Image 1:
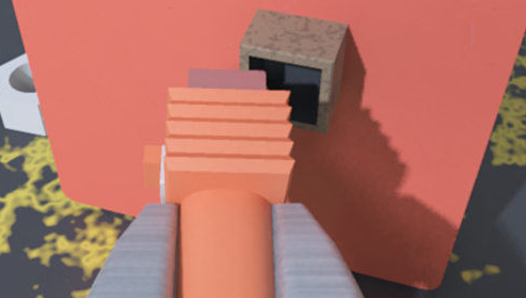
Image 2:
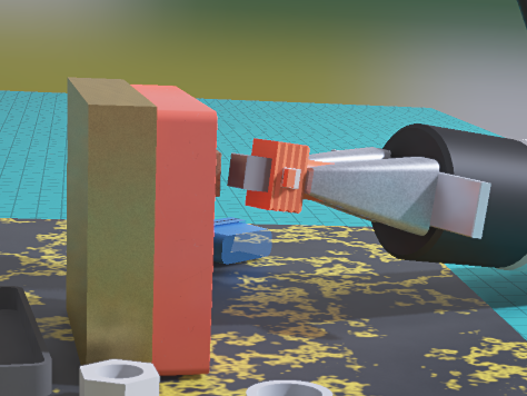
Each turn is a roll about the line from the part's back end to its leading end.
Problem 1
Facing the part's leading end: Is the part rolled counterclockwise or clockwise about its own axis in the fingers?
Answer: counterclockwise
